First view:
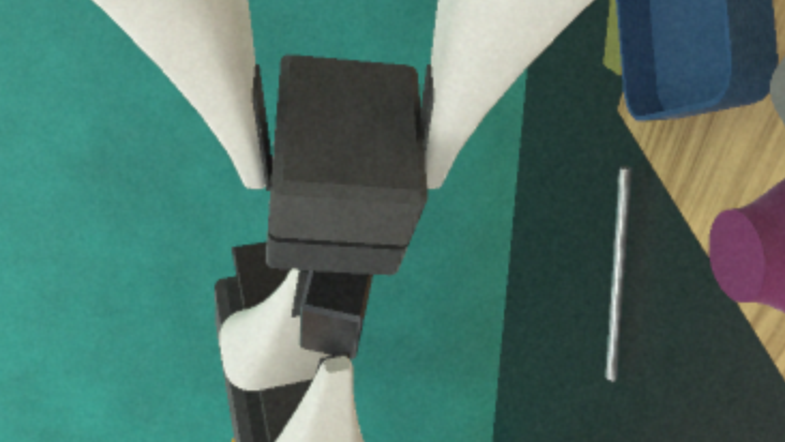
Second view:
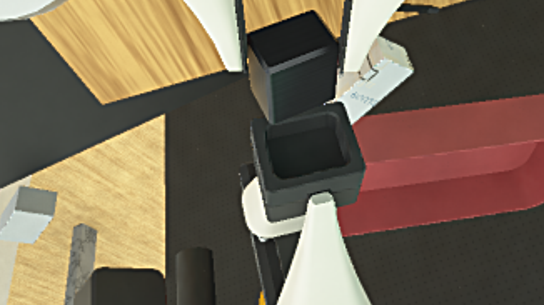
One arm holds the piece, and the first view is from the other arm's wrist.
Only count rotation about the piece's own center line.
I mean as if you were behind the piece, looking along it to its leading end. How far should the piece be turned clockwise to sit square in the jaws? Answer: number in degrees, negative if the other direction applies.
26
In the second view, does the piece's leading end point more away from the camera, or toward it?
away
